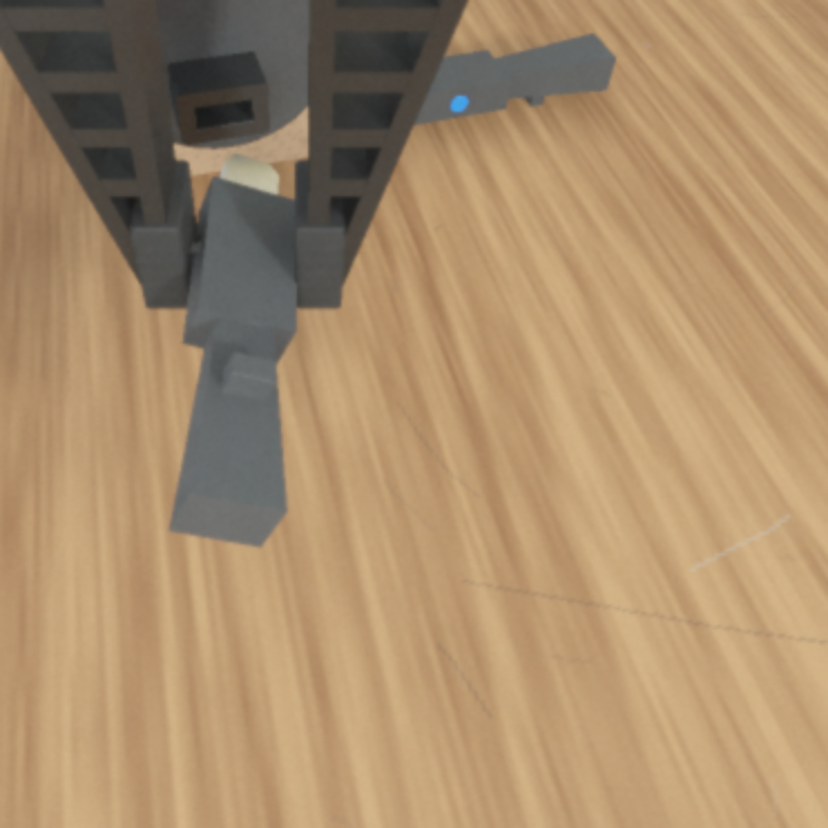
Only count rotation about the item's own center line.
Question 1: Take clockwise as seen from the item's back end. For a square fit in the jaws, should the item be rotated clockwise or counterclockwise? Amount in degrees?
Counterclockwise, 21 deg
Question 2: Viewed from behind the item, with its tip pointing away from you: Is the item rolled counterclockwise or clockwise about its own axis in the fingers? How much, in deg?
Clockwise, 21 deg
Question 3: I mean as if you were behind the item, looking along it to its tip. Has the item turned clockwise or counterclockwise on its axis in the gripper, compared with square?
Clockwise
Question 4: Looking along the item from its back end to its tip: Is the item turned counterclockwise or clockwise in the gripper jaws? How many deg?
Clockwise, 21 deg
